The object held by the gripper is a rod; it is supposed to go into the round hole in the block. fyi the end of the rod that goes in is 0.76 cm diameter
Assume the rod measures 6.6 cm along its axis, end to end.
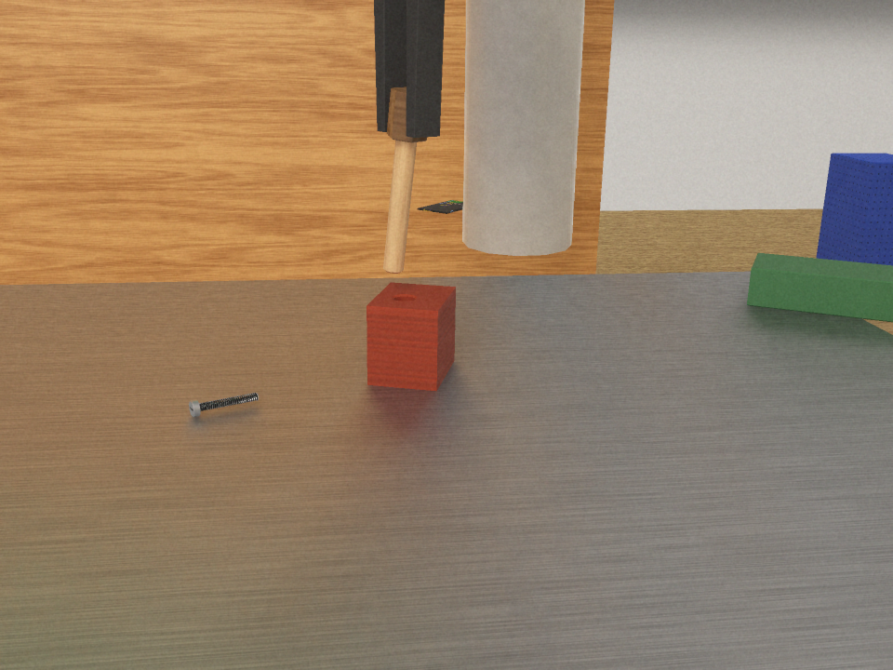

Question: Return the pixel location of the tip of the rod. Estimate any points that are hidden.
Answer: [393, 270]

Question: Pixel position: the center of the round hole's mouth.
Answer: [404, 297]

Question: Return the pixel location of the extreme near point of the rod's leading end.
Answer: [393, 273]

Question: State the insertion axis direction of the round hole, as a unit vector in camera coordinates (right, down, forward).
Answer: [-0.02, 0.95, 0.31]

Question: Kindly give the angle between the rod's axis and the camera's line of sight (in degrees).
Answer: 70.1

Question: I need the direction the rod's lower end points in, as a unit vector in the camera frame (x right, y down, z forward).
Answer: [-0.12, 0.91, 0.40]

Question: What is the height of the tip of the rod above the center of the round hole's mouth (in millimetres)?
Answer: 9.4

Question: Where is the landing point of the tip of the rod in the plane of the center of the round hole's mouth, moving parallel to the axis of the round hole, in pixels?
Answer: [393, 294]

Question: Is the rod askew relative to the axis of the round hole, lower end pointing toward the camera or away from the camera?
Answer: away

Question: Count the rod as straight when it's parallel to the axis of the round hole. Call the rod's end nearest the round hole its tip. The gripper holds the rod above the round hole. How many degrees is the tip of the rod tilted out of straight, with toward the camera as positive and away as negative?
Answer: -6.0°

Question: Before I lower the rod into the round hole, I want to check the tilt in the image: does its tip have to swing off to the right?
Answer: Yes

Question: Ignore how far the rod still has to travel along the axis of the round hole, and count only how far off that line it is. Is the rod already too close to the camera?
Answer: No

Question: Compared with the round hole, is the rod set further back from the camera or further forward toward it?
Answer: Further back

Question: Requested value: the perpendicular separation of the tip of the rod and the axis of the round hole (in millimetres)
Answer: 5.7
